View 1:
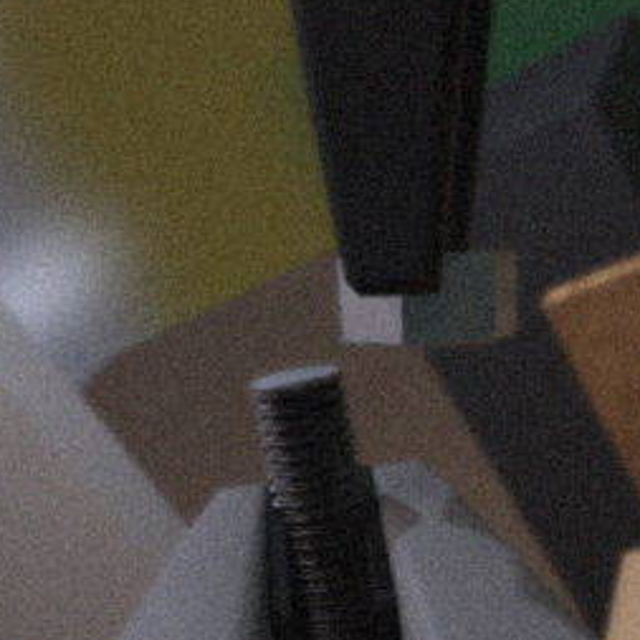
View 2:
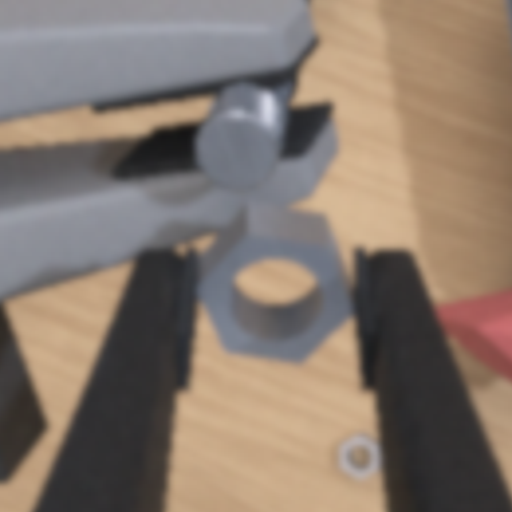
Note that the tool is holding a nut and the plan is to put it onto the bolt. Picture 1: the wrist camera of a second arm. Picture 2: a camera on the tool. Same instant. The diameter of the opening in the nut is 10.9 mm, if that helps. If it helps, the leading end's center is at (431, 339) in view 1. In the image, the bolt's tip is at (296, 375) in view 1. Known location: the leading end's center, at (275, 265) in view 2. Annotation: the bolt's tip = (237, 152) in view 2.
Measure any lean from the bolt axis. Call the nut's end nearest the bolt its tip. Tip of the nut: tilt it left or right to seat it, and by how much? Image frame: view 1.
Right by 6°
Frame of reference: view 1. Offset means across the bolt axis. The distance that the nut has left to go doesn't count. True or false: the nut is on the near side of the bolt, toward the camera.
False
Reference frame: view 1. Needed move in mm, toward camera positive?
1.8 mm
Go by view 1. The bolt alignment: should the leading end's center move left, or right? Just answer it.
Left
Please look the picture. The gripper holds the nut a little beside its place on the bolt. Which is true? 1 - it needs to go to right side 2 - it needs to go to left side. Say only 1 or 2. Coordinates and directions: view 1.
2
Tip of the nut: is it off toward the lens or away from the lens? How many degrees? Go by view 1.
Toward the lens, 2°
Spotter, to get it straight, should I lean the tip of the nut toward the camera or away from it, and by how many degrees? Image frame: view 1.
Away from the camera, 2°
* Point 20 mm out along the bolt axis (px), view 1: (258, 170)
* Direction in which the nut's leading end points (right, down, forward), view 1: [0.05, 0.96, 0.26]
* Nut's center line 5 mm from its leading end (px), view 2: (275, 285)
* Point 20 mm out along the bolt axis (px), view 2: (220, 213)
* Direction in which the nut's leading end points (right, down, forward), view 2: [0.00, -0.49, 0.87]
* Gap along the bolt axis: 1.2 mm
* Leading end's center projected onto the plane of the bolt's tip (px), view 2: (275, 261)
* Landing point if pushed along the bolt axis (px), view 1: (432, 350)
